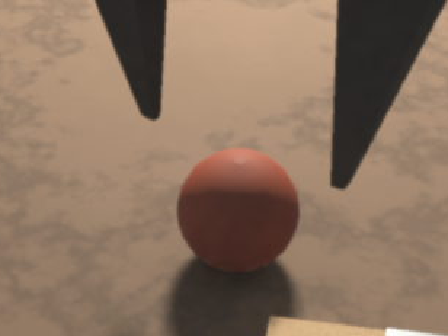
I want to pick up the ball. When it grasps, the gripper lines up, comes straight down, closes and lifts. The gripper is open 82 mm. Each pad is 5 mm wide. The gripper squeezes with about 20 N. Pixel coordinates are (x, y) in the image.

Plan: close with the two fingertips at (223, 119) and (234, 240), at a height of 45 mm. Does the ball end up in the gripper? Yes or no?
No
